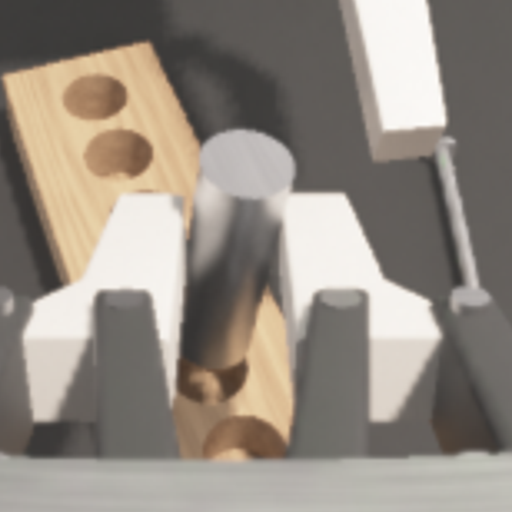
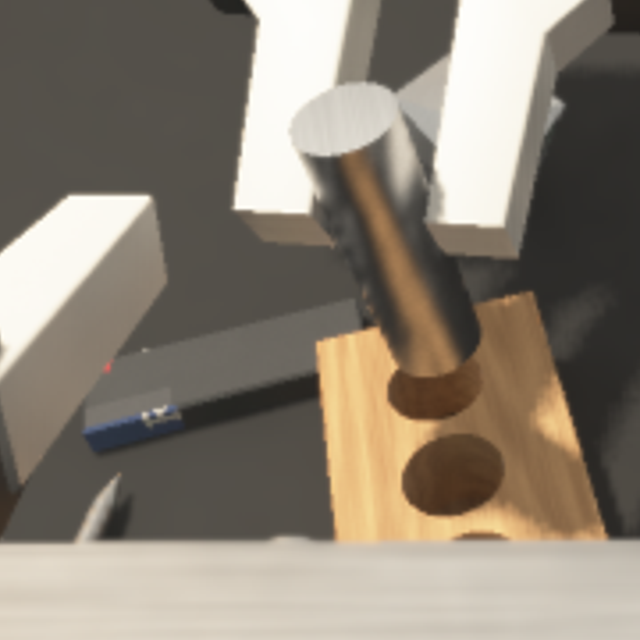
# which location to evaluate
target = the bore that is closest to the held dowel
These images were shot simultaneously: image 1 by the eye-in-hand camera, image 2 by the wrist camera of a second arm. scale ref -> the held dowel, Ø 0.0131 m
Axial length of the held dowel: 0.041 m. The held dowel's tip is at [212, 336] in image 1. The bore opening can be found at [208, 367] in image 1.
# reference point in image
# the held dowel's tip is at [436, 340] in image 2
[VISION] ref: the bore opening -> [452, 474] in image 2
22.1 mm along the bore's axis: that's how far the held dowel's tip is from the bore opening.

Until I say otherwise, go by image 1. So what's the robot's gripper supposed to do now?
Tilt the held dowel's tail end 4° left and 5° to the near side, pivoting on its tip. Move the held dowel 6.2 mm to the far side. Then push it straight in.
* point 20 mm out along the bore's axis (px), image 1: [212, 311]
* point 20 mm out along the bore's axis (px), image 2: [428, 383]
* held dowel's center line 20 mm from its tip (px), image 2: [394, 241]
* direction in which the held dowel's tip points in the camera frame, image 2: [0.15, 0.69, 0.71]
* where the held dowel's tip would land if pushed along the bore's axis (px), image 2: [462, 441]
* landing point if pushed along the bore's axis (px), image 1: [207, 396]
